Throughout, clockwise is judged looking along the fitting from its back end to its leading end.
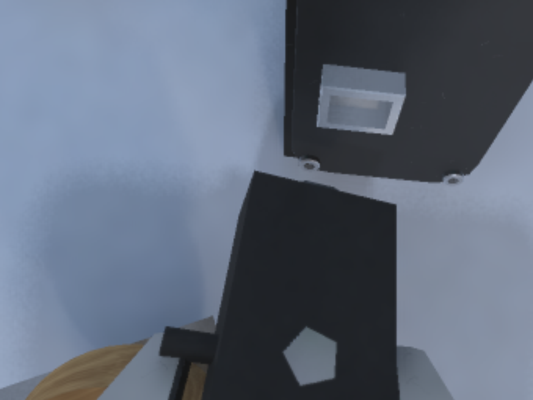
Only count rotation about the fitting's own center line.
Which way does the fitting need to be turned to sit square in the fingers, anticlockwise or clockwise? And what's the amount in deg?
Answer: Anticlockwise, 13 degrees
